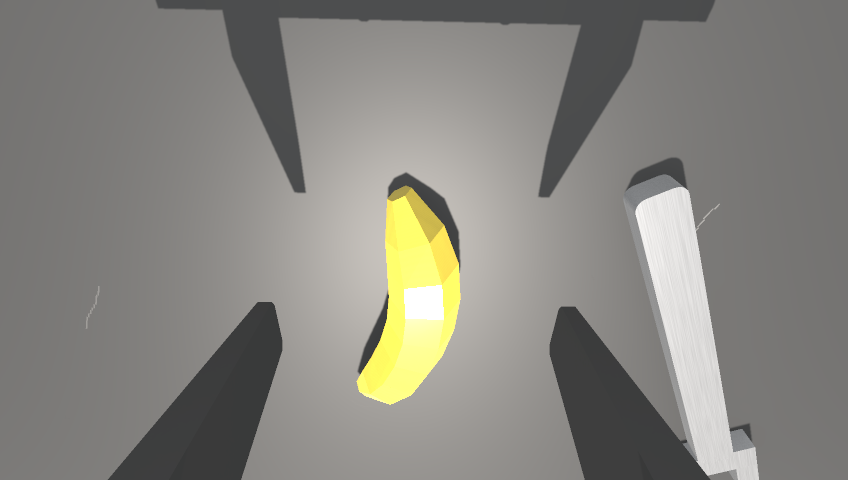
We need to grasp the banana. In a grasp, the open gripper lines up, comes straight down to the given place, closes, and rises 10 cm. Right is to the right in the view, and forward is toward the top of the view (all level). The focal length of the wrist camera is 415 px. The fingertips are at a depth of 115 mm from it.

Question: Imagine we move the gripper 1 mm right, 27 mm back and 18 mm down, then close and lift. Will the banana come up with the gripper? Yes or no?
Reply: No
